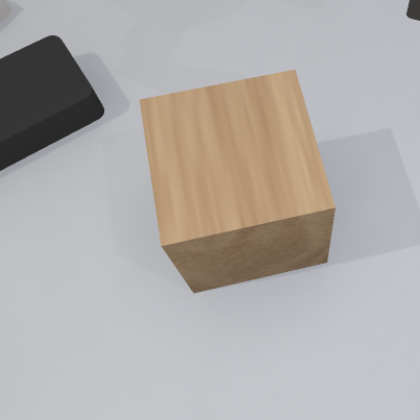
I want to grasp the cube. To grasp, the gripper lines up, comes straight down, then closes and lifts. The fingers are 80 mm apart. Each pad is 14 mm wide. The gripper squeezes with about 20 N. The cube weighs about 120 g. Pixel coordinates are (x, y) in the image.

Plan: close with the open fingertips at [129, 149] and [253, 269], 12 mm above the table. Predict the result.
A finger hits the cube on the way in.
